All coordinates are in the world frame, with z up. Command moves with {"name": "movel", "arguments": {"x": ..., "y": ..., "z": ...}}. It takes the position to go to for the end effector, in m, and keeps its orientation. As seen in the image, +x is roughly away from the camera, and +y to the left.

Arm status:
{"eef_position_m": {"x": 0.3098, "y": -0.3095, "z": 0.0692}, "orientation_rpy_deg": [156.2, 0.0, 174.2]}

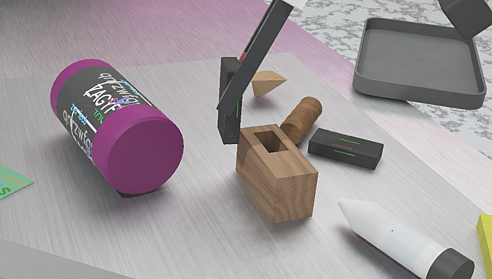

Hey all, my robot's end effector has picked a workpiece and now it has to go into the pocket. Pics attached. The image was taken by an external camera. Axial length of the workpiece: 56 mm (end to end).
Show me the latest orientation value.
[156.2, 0.0, 174.2]
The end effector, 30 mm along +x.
{"name": "movel", "arguments": {"x": 0.3398, "y": -0.3095, "z": 0.0692}}
